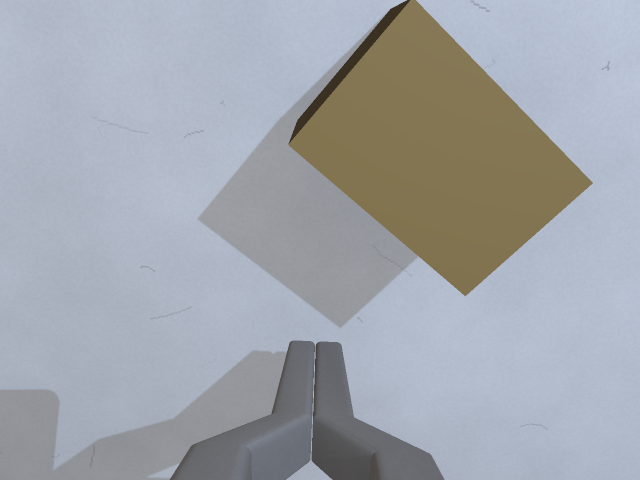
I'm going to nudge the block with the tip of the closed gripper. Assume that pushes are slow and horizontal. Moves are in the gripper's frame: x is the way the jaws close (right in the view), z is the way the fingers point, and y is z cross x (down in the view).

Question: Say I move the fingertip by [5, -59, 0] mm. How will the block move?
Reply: It slides, and turns clockwise by about 35° (seen from above).
